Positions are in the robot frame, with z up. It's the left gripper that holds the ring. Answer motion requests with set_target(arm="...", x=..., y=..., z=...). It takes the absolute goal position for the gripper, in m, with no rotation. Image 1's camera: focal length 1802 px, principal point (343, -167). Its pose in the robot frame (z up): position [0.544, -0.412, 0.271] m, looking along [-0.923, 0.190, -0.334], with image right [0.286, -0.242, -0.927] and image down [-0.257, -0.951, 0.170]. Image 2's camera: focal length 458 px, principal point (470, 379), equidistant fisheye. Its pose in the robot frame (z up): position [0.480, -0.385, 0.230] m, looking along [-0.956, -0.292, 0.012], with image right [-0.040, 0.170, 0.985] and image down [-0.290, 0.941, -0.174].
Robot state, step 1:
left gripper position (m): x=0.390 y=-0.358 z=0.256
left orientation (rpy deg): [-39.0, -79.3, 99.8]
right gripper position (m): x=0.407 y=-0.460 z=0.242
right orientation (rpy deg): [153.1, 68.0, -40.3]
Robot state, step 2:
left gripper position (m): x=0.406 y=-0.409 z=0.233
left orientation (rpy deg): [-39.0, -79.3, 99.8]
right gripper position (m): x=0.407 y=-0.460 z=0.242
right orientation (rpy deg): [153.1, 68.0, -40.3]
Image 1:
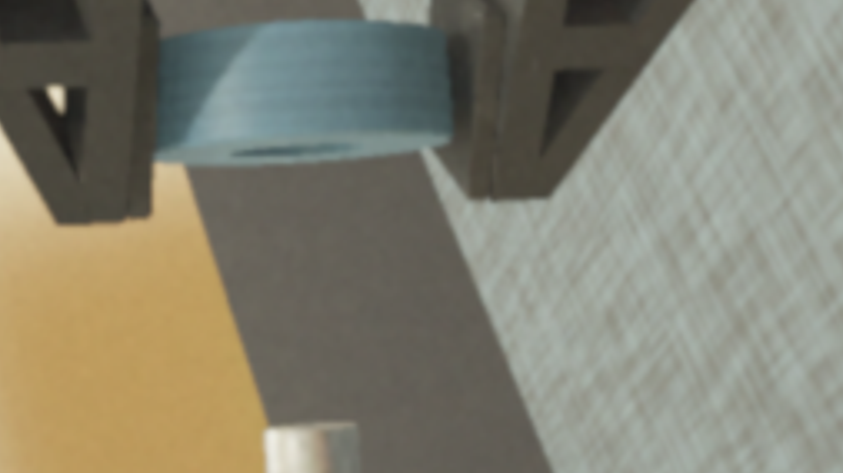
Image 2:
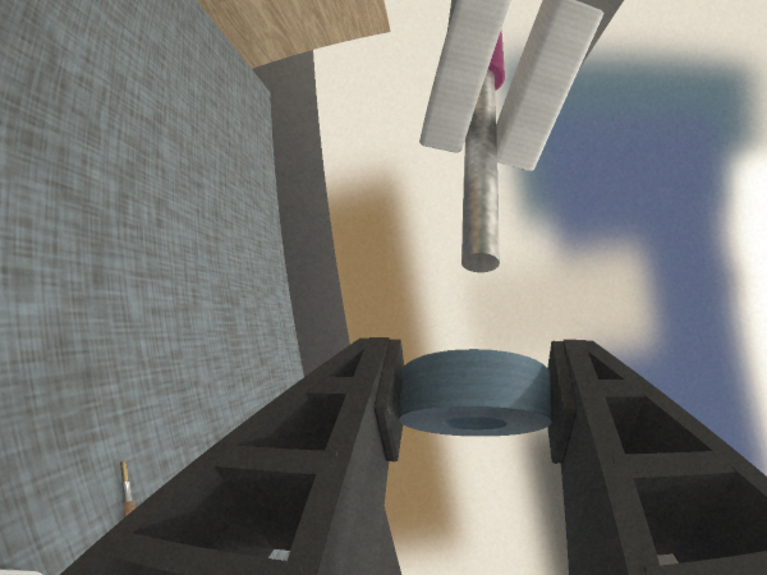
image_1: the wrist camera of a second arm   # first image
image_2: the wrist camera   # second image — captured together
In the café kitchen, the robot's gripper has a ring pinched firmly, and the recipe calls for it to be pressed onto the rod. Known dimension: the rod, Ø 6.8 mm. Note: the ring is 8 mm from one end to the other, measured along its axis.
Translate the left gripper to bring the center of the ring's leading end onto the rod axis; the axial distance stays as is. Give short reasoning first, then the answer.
Now at x=0.406 y=-0.409 z=0.233
Move by x=0.001 y=0.000 z=0.001
x: 0.406 + 0.001 = 0.407
y: -0.409 + 0.000 = -0.409
z: 0.233 + 0.001 = 0.234
Answer: set_target(arm="left", x=0.407, y=-0.409, z=0.234)
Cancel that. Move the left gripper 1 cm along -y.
set_target(arm="left", x=0.406, y=-0.419, z=0.233)
